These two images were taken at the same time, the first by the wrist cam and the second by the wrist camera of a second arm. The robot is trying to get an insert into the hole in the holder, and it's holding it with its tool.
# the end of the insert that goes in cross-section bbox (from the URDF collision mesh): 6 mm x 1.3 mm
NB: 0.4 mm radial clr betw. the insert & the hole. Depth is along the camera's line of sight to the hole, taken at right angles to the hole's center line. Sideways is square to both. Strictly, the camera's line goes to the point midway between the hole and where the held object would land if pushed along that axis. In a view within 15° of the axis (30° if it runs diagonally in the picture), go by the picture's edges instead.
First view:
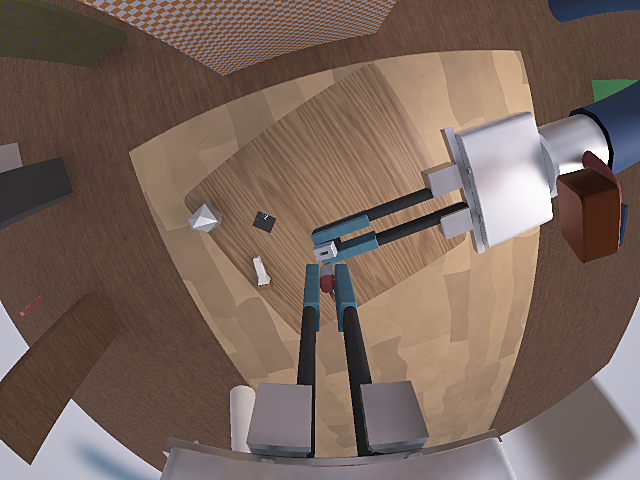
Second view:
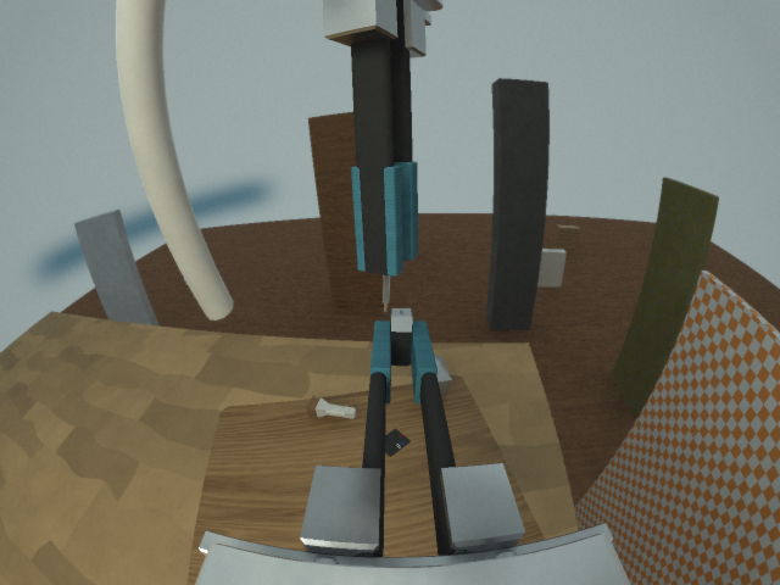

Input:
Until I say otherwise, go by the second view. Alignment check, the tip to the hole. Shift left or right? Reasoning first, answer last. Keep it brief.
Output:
Tip at x=385, y=309, hole at x=401, y=312
Gap along the axis ≈ 0.8 mm
Pushed straight in, it lands at x=385, y=311
Its miss has a component of 16.4 px left
Scale that way ≈ 2.21 px/mm
Offset = 16.4 / 2.21 = 7.4 mm
Answer: Right
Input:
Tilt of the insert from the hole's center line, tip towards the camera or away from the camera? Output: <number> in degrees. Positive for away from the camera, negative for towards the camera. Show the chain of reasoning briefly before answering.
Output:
If it were straight, the insert would be seen about 74° from end-on
It's seen about 58° from end-on
Its tail end leans 74 - 58 = 16° towards the camera, so its tip points away from the camera
Answer: +16
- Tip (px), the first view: x=326, y=263
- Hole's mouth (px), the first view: x=323, y=253
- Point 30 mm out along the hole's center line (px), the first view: x=311, y=276
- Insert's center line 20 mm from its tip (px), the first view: x=326, y=275
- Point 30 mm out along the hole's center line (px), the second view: x=403, y=245
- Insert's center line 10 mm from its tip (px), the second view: x=386, y=290
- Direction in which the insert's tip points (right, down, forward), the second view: [-0.04, 0.89, 0.46]
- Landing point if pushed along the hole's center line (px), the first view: x=326, y=263
